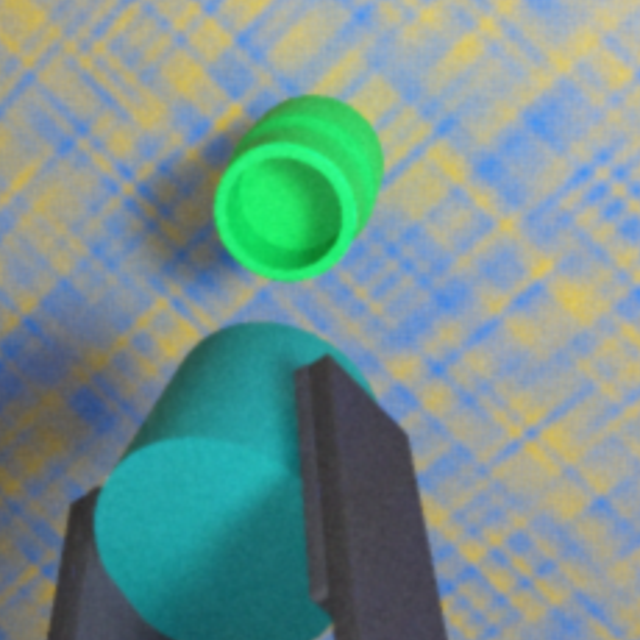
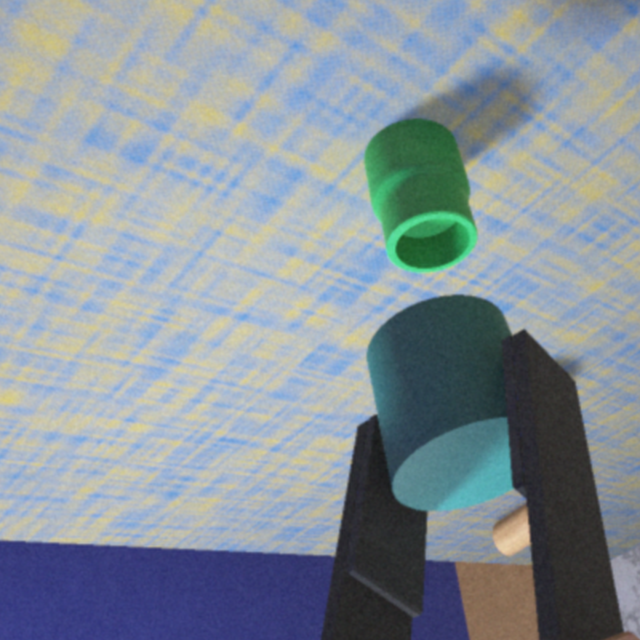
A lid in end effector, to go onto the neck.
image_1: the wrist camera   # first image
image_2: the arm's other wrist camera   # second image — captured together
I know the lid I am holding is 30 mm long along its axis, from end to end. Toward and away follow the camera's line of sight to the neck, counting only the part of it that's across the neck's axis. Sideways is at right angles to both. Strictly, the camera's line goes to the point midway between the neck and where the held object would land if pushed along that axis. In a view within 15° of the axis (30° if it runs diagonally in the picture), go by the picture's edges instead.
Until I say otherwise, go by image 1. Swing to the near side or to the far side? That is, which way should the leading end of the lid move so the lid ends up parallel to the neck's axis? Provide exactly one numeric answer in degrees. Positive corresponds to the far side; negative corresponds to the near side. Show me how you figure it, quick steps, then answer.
Leading end at (274, 418)
20 mm back along its center line: (238, 502)
If it were straight, that would be at (246, 492)
The difference has a component of 13.7 px to the far side
At about 6.71 px/mm, that's 13.7 / 6.71 = 2.0 mm
Its rear end leans asin(2.0 / 20) = 6° that way, so its leading end points to the near side
=> 6
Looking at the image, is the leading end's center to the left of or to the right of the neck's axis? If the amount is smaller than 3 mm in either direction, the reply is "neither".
right
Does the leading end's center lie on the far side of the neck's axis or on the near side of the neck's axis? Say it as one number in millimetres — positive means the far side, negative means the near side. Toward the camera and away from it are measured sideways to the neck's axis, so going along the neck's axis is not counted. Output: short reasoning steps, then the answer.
Image 1: leading end at (274, 418), neck at (283, 214)
Image 2: leading end at (437, 343), neck at (433, 244)
Let g be the gap along the axis, d the offset away from image 1's camera, and s the offset to the right in image 1
s ≈ 12.8 mm
In image 1 it looks 26.3 mm out along the axis: 0.34 g + 0.94 d - 0.09 s = 26.3
In image 2 it looks 21.4 mm out along the axis: 0.78 g - 0.55 d - 0.31 s = 21.4
Solving: g = 42.3 mm, d = 13.9 mm
=> 13.9
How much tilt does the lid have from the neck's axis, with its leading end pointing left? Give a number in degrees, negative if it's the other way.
-1
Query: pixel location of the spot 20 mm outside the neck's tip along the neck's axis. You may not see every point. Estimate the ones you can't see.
(262, 249)
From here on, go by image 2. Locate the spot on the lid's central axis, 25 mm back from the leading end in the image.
(468, 445)
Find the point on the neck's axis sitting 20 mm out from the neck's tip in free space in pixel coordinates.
(447, 301)
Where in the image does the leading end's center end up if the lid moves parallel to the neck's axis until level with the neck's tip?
(407, 205)
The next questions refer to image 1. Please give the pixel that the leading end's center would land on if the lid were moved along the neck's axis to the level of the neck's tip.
(316, 309)
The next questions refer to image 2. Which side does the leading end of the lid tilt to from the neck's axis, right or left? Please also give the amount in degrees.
left, 4°
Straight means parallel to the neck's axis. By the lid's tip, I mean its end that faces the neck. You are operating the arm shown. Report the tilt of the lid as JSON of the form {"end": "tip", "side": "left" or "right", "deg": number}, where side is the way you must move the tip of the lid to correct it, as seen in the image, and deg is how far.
{"end": "tip", "side": "right", "deg": 4}
